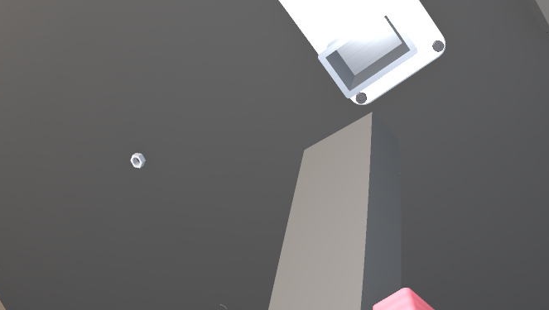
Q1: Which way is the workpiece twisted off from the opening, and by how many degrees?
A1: Counterclockwise, 2°
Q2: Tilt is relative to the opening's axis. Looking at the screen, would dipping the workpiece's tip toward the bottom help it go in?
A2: Yes
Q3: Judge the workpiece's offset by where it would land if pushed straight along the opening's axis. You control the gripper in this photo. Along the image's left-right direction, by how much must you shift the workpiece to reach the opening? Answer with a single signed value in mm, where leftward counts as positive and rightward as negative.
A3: -4.1 mm
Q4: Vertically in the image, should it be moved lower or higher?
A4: Higher
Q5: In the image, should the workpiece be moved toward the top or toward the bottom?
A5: Top
